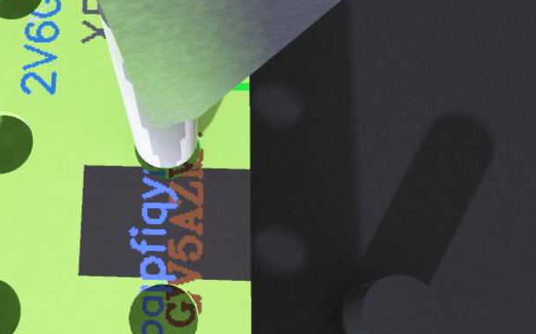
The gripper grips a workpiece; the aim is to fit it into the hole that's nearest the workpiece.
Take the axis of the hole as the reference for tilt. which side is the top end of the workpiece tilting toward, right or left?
left
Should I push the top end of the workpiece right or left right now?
Right
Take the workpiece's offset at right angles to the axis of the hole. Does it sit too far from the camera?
Yes.
